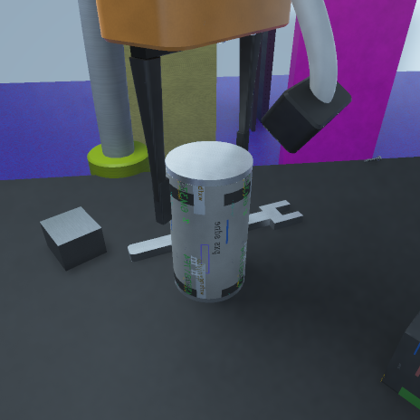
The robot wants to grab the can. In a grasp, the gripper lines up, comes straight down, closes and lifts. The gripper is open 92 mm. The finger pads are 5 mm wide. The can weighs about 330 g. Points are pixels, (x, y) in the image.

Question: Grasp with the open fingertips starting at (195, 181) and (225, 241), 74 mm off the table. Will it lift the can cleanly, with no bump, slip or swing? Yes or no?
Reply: Yes
